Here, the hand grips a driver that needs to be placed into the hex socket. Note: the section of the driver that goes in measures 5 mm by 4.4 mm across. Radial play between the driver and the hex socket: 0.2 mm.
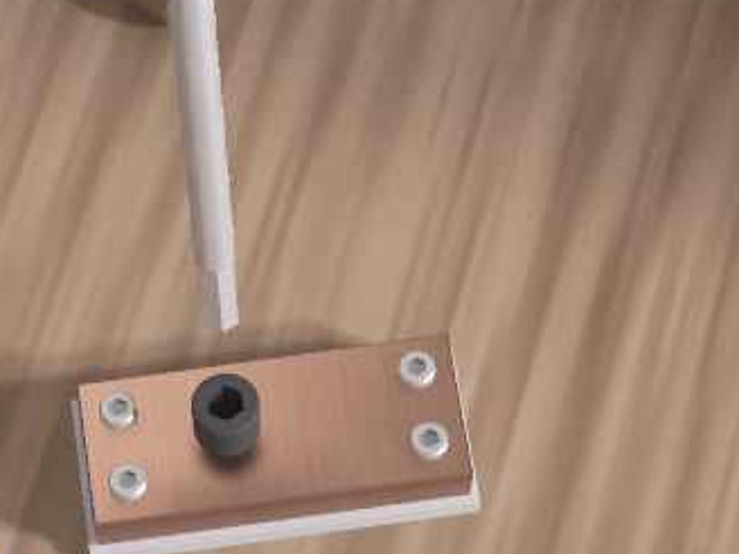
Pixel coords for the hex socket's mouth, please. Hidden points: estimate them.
(225, 403)
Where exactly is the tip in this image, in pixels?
(220, 320)
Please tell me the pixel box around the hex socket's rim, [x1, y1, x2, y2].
[206, 385, 243, 420]
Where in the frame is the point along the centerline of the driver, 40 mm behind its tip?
(195, 49)
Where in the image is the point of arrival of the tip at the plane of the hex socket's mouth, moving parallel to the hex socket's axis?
(226, 401)
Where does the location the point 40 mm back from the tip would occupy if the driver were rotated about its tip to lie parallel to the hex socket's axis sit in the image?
(207, 143)
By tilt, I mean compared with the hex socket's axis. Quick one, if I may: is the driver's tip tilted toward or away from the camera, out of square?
Toward
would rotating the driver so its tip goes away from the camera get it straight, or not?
yes
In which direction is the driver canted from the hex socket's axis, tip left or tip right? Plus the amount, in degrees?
Right, 1°
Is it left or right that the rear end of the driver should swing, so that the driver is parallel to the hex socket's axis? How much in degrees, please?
Right, 1°
